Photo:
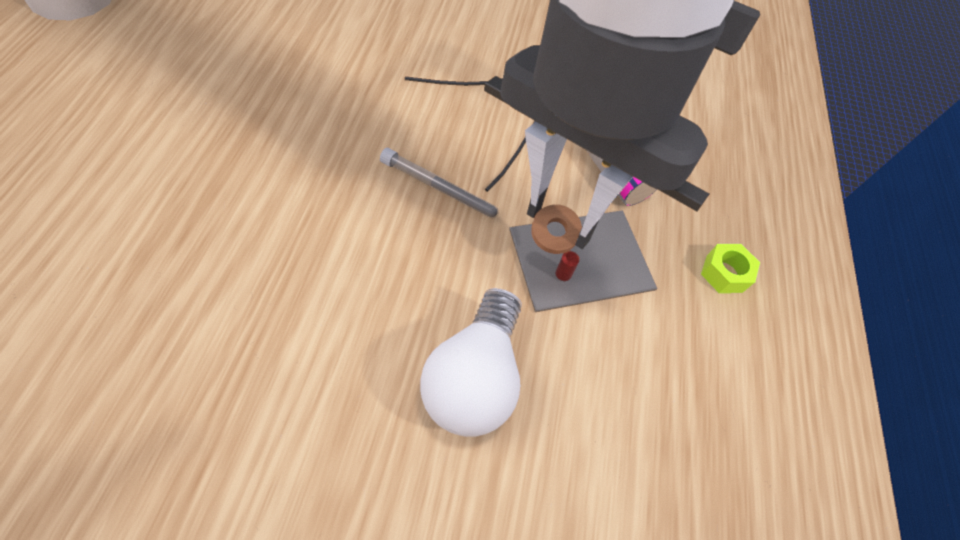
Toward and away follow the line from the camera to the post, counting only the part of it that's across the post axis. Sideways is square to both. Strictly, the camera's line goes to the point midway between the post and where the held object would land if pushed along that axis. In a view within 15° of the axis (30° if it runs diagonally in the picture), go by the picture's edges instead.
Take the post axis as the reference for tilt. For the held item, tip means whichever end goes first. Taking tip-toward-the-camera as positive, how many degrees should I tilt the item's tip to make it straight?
12 degrees

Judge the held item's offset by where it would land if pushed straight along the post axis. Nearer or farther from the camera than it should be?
farther

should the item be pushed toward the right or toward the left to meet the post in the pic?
toward the right
